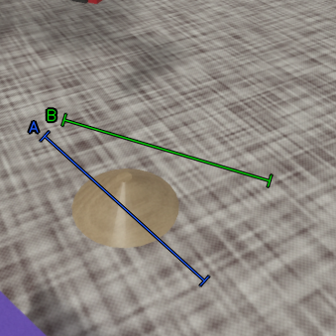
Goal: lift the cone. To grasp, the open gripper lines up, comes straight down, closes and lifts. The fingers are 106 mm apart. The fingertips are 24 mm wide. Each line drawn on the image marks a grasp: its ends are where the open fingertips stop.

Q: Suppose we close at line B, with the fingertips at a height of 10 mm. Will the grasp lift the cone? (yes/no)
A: no
